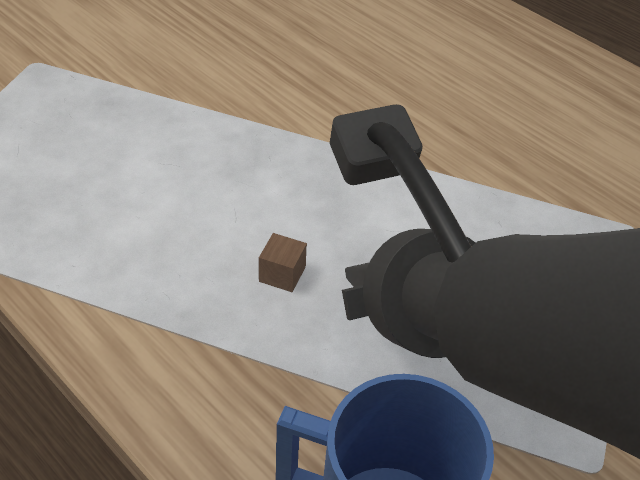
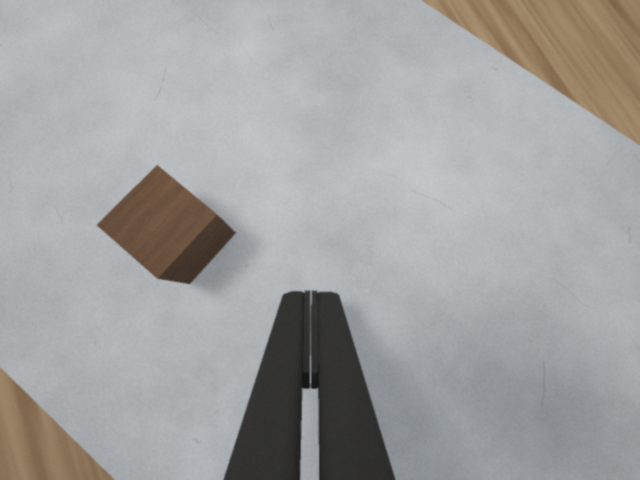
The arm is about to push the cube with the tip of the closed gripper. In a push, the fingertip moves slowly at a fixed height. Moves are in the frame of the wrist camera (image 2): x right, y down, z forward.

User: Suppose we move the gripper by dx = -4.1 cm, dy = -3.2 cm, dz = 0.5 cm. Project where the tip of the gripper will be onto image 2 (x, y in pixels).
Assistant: (196, 207)

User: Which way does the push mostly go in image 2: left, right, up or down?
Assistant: left

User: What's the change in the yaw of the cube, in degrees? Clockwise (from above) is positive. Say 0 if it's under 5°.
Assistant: -34

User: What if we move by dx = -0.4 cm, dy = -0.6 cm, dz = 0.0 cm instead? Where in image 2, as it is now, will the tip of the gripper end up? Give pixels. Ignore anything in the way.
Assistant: (300, 281)

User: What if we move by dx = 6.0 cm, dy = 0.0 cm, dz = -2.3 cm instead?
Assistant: (532, 314)

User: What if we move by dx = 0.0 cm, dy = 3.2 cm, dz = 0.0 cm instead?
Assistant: (310, 394)
